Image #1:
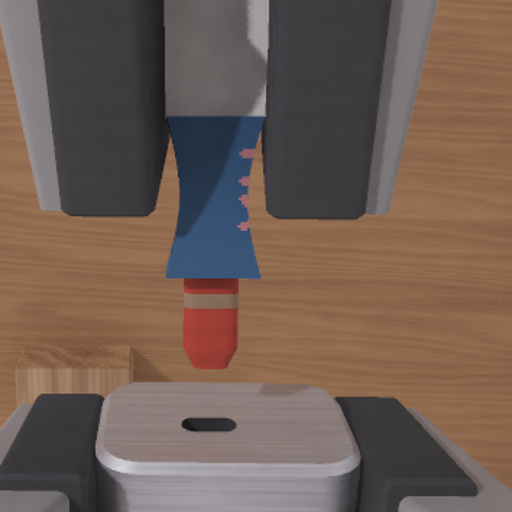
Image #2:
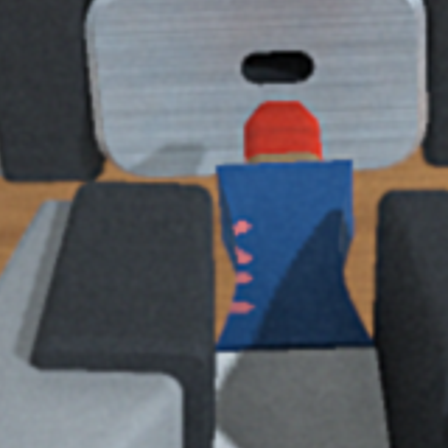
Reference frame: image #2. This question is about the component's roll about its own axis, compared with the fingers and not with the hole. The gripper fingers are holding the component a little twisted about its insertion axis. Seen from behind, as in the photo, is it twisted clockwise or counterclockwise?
Counterclockwise
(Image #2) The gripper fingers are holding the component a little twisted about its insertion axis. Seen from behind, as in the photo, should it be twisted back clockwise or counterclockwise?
Clockwise
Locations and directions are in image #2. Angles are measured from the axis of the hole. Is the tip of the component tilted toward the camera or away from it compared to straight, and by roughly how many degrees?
Toward the camera, 11°
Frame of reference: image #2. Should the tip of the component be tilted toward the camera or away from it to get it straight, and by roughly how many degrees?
Away from the camera, 11°
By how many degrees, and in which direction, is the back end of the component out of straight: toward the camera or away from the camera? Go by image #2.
11°, away from the camera
